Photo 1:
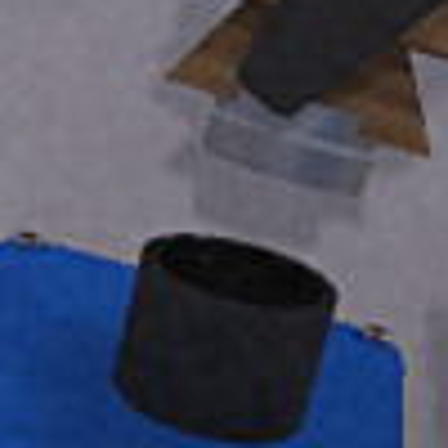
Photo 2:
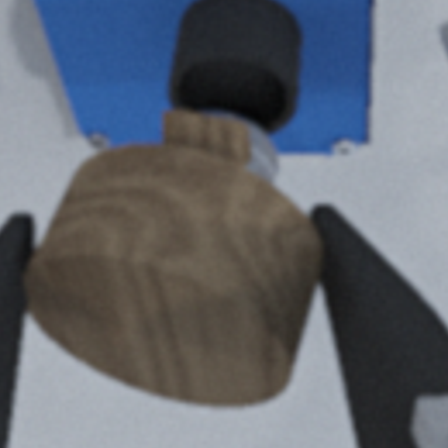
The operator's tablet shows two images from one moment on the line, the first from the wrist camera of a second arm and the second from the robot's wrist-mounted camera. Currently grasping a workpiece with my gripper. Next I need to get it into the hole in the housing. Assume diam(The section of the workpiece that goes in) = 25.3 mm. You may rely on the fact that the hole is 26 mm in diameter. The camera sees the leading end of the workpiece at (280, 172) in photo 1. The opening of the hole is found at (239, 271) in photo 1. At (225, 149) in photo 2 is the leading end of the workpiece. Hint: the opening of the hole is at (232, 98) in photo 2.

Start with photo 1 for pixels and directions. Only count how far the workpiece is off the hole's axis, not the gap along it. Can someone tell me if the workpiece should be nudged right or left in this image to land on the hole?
It should be nudged left.

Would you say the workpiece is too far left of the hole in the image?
No

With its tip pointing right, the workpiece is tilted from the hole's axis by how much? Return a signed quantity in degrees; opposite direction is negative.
-2.7

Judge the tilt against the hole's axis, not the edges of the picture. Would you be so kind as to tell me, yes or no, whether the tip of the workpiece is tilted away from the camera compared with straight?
No

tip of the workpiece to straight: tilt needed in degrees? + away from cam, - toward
+9.8°
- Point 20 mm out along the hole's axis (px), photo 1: (271, 148)
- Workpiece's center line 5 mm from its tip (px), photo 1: (290, 140)
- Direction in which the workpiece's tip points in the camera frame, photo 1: [-0.28, 0.95, 0.11]
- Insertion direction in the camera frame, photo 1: [-0.22, 0.94, 0.27]
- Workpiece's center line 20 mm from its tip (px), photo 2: (198, 221)
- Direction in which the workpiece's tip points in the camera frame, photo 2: [0.33, -0.80, 0.51]
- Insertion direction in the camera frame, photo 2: [0.16, -0.84, 0.52]
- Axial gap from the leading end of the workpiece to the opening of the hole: 16.9 mm
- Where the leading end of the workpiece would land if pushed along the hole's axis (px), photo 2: (232, 92)
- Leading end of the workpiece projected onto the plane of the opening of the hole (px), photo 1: (254, 276)

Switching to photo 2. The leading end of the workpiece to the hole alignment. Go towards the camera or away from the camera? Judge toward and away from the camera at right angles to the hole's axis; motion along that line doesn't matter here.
Away
